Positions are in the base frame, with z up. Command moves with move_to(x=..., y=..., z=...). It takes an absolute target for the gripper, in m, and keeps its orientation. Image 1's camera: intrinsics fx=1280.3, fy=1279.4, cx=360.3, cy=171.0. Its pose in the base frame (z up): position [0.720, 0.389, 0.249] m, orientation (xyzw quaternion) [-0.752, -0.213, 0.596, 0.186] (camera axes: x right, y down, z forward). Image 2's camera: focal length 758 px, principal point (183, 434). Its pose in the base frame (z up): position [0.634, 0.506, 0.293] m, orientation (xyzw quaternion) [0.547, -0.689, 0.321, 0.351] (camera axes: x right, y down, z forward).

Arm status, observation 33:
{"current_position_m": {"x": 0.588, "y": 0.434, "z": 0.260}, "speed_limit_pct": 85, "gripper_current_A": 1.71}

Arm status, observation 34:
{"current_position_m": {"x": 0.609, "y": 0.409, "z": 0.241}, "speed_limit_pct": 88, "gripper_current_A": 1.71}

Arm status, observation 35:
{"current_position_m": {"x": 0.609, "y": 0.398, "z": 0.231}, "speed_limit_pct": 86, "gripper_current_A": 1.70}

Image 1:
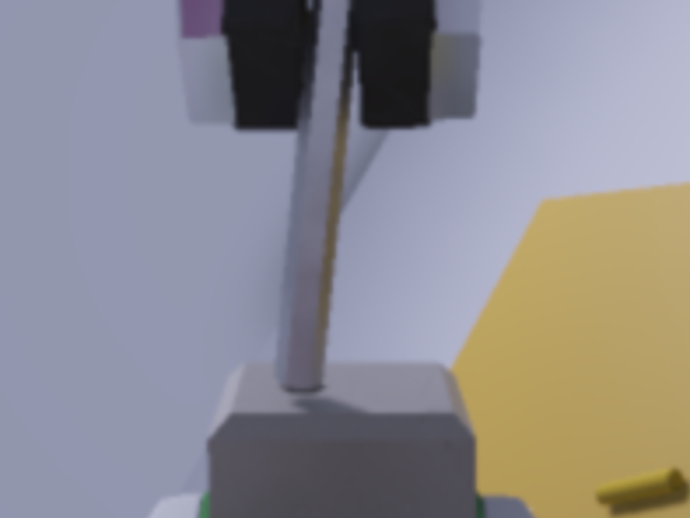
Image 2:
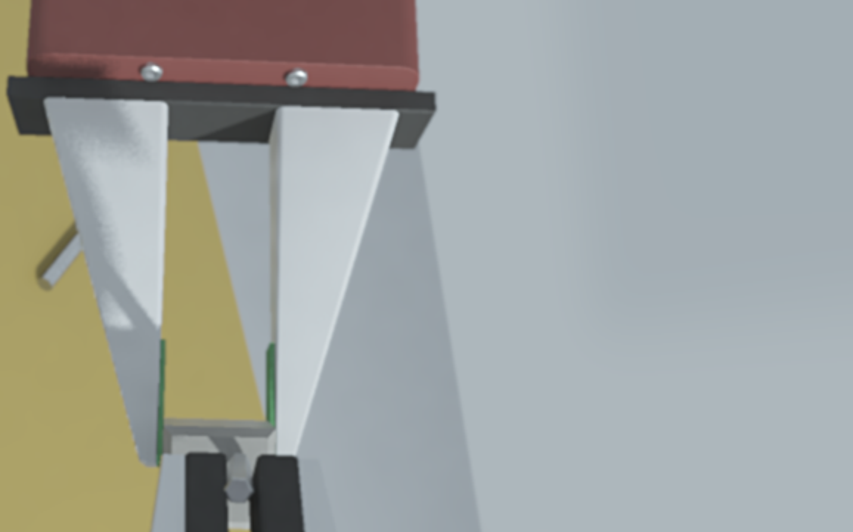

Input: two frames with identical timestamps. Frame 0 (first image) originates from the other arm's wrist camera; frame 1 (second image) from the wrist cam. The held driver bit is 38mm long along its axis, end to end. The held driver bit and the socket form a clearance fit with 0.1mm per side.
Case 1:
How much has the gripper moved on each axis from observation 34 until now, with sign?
{"x": 0.000, "y": -0.011, "z": -0.010}
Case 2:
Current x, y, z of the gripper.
{"x": 0.609, "y": 0.398, "z": 0.231}
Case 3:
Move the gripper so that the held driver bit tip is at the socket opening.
move_to(x=0.606, y=0.398, z=0.229)
